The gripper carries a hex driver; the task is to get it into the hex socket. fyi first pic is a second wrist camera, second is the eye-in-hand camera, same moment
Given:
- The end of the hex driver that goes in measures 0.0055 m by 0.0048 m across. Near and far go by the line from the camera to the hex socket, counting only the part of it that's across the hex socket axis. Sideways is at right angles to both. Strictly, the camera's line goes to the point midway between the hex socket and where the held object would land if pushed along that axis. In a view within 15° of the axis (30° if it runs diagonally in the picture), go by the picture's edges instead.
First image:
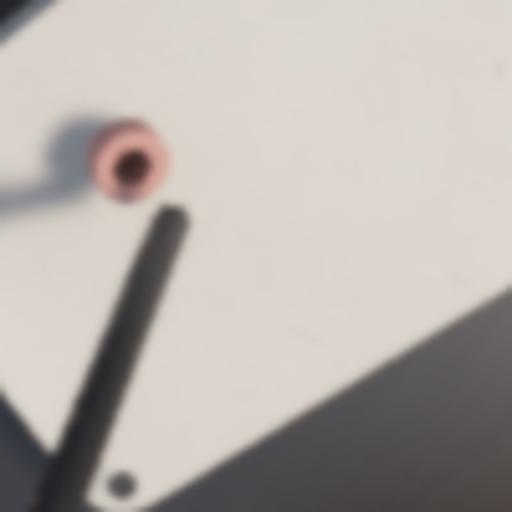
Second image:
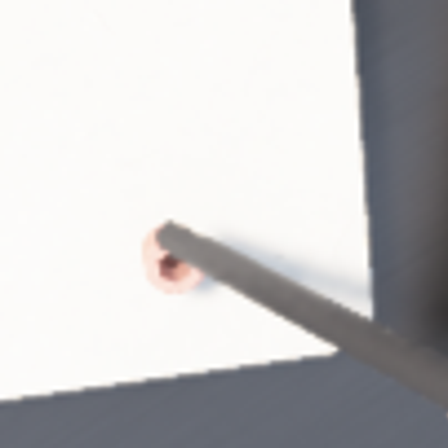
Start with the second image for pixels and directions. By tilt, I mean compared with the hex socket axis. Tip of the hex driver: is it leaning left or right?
Left.
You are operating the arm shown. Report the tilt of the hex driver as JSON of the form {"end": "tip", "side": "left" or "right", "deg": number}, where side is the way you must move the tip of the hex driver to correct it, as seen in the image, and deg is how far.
{"end": "tip", "side": "right", "deg": 24}
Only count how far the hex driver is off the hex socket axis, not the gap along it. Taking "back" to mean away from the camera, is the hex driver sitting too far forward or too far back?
too far forward
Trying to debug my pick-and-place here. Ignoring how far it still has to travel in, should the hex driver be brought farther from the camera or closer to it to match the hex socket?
Farther
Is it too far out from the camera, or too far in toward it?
Too far in toward the camera, 7 mm.
